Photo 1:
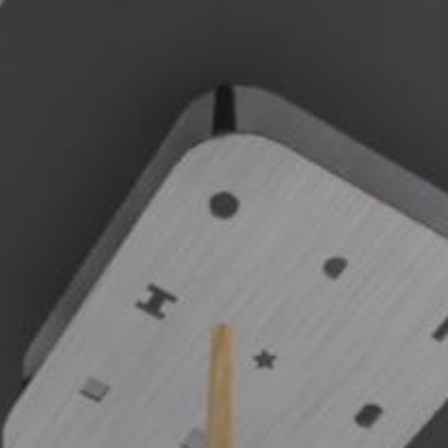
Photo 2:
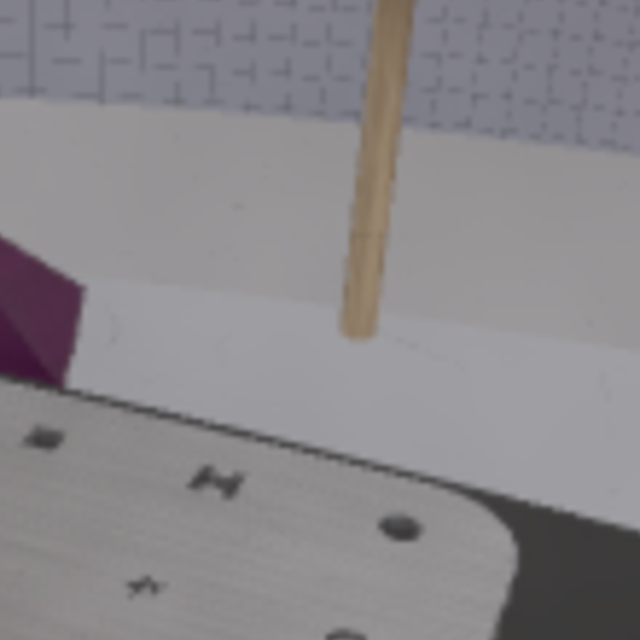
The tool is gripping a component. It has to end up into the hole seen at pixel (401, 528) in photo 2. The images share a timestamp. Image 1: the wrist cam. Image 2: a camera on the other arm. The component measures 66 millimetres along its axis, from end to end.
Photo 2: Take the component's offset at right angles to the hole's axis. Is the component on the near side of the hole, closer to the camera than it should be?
Yes

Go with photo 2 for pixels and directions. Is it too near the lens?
Yes

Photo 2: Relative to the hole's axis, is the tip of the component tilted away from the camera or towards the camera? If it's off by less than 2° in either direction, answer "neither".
neither
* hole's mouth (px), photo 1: (223, 205)
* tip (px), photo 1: (222, 333)
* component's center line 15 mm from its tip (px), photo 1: (221, 388)
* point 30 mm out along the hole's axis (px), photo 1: (221, 289)
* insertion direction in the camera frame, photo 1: [0.08, -0.43, 0.90]
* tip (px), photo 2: (357, 331)
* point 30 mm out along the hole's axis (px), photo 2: (432, 319)
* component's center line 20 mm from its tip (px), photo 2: (375, 172)
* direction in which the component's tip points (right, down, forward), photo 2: [-0.06, 0.76, 0.64]
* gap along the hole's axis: 2.88 cm
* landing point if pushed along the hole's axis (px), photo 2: (332, 533)
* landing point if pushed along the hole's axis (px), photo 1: (224, 248)
